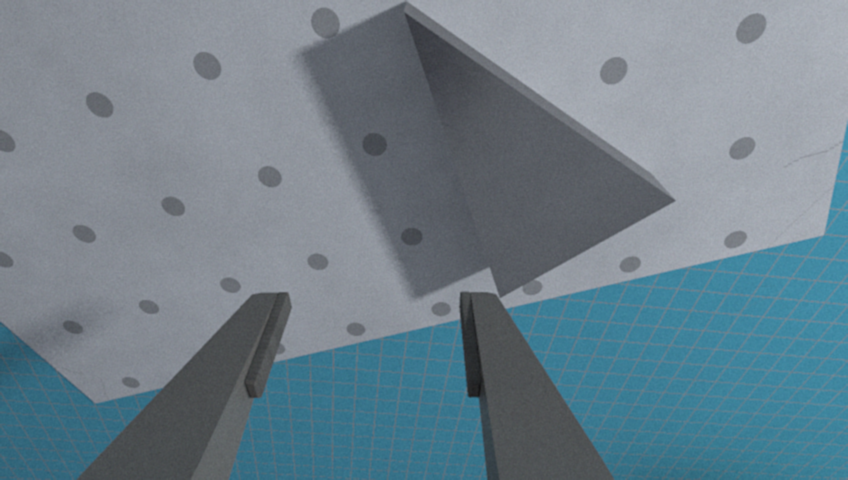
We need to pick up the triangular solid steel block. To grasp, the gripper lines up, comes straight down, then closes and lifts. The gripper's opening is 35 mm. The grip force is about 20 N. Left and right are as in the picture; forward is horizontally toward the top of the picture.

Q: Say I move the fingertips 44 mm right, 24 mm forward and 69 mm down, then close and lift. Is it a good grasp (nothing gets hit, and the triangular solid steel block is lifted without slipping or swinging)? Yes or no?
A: No
